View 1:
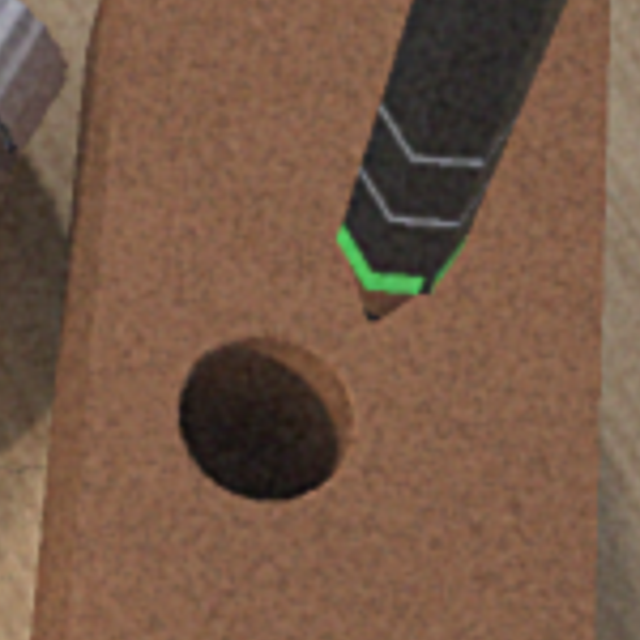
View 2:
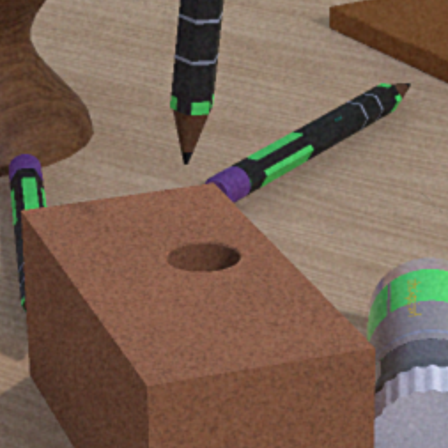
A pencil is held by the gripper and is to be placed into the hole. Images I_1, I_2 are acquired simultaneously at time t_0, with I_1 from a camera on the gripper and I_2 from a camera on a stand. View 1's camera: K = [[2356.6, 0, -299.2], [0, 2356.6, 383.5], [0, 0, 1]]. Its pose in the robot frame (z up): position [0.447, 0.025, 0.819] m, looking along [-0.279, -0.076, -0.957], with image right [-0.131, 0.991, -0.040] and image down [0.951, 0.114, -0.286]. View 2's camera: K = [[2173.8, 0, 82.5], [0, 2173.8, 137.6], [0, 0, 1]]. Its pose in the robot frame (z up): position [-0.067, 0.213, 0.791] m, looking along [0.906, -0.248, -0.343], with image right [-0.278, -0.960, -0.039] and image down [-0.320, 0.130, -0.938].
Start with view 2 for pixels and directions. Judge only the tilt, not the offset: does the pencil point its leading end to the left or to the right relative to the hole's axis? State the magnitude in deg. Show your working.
Leading end at [185, 163]
30 mm back along its center line: [197, 42]
If it were straight, that would be at [182, 38]
The difference has a component of 14.8 px to the right
At about 4.49 px/mm, that's 14.8 / 4.49 = 3.3 mm
Its upper end leans asin(3.3 / 30) = 6° that way, so its leading end points to the left
=> 6° left
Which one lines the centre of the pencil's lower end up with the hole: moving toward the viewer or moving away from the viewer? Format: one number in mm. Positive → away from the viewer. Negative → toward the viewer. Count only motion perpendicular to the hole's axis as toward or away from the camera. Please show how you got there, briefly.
View 2: leading end at [185, 163], hole at [202, 256]
View 1: leading end at [372, 317], hole at [266, 417]
Let g be the gap along the axis, d the offset away from view 2's camera, and s the offset to the right in view 2
s ≈ -3.4 mm
In view 2 it looks 21.1 mm out along the axis: 0.92 g + 0.4 d = 21.1
In view 1 it looks 12.7 mm out along the axis: 0.33 g - 0.93 d - 0.17 s = 12.7
Solving: g = 24.8 mm, d = -4.2 mm
=> +4.2
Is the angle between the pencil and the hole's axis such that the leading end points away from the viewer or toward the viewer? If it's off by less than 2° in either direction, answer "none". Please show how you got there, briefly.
Leading end at [185, 163]
30 mm back along its center line: [197, 42]
If it were straight, that would be at [182, 38]
The difference has a component of 3.5 px toward the viewer
At about 1.36 px/mm, that's 3.5 / 1.36 = 2.6 mm
Its upper end leans asin(2.6 / 30) = 5° that way, so its leading end points away from the viewer
=> Away
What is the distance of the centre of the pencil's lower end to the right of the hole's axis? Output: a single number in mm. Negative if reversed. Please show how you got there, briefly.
Leading end at [185, 163], hole at [202, 256]
Gap along the axis ≈ 24.8 mm
Pushed straight in, it lands at [188, 263]
Its miss has a component of 14.8 px to the left
Scale that way ≈ 4.3 px/mm
Offset = 14.8 / 4.3 = 3.4 mm
=> -3.4
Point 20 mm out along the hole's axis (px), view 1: [308, 358]
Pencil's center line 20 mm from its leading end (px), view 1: [410, 213]
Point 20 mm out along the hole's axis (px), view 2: [201, 176]
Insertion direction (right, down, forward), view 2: [0.04, 0.94, 0.34]
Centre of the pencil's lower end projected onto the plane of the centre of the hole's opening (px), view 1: [314, 395]
